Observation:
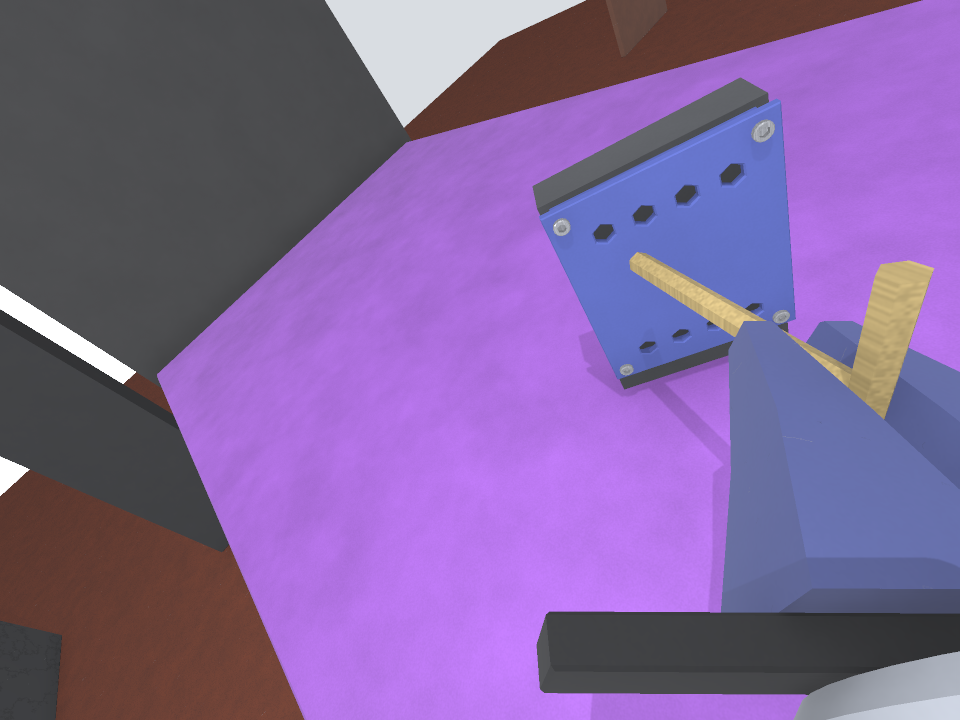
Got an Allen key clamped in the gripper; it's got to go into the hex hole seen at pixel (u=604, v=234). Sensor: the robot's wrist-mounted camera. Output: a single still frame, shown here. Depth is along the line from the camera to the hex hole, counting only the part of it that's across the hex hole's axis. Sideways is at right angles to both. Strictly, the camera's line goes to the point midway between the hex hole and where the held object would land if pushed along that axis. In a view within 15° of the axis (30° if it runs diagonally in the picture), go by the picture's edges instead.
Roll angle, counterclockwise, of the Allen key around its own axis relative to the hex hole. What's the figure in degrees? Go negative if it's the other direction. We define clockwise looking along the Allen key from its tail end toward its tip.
-12
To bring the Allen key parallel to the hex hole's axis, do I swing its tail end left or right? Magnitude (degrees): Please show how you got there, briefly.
Tip at [637, 261]
50 mm back along its center line: [754, 331]
If it were straight, that would be at [689, 369]
The difference has a component of 75.6 px right
At about 4.65 px/mm, that's 75.6 / 4.65 = 16.3 mm
Its tail end leans asin(16.3 / 50) = 19° that way, so its tip points left
Final answer: left, 19°
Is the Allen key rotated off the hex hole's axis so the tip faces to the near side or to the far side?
far side
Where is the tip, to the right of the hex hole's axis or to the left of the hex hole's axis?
right
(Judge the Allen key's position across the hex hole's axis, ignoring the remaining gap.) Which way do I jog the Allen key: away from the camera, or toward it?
toward
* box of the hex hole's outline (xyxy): [593, 225, 615, 243]
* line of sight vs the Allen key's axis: 39°
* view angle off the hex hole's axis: 32°
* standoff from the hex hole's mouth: 11.6 mm
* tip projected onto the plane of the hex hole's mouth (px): [628, 243]
